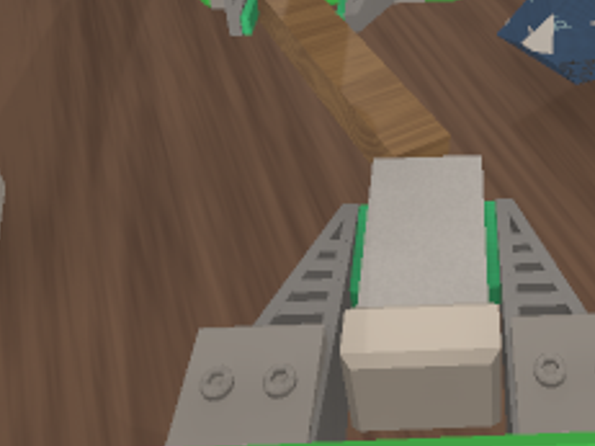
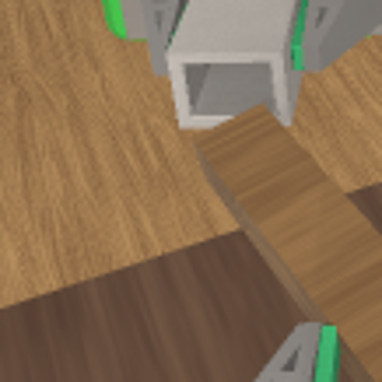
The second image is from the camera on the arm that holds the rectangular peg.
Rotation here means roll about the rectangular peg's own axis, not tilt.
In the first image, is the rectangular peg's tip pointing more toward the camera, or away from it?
toward

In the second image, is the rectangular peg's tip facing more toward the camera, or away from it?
away

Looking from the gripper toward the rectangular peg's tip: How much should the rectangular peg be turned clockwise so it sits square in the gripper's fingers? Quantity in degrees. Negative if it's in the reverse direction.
+8
